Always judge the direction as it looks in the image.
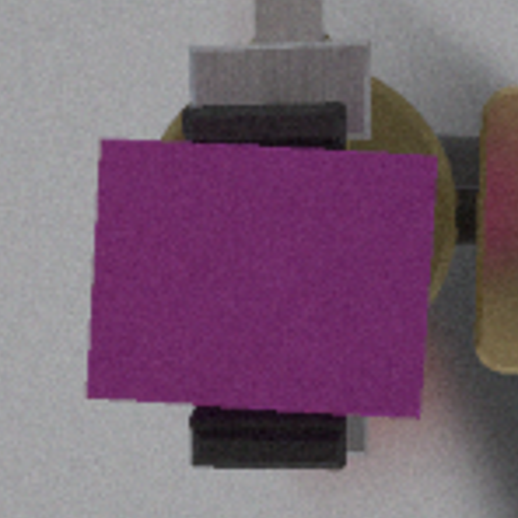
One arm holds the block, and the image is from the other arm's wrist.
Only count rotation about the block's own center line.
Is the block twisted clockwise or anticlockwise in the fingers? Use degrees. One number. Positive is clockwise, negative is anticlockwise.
4
